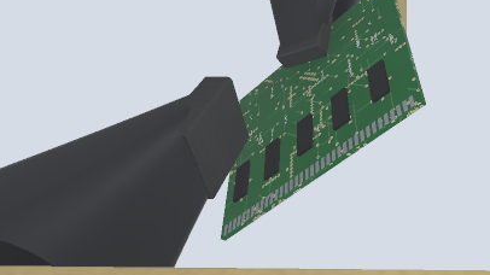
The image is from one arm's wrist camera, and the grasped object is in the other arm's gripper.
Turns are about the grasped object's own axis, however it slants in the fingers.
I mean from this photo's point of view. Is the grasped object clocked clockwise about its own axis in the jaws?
no

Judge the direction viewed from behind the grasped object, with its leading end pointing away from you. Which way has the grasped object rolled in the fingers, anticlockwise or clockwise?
clockwise
